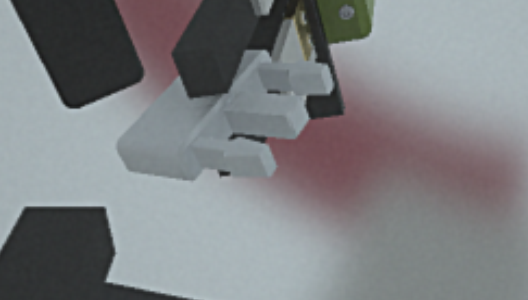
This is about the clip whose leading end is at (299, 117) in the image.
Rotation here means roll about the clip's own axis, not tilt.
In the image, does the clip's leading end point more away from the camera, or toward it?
toward

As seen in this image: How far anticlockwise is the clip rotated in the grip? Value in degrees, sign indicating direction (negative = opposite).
4

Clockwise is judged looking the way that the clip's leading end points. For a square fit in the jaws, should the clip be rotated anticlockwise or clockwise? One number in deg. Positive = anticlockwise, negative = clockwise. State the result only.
4
